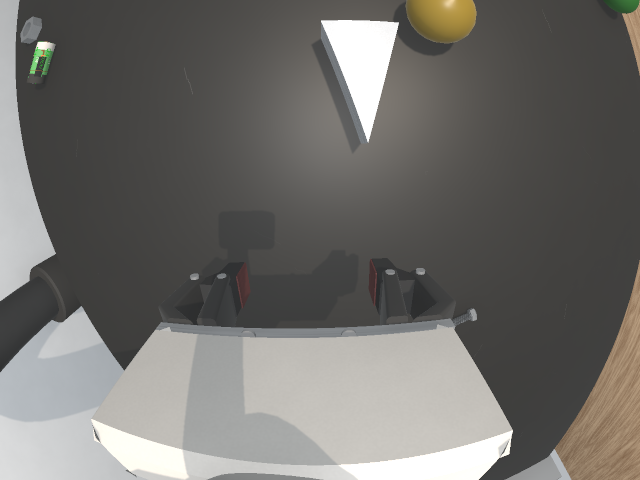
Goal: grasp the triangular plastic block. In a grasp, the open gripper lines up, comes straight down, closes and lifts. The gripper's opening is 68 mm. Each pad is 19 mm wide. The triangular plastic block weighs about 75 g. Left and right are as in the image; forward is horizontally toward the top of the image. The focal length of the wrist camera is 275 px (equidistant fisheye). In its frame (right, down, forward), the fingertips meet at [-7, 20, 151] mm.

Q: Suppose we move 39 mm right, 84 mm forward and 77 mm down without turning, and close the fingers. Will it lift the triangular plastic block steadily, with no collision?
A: Yes.
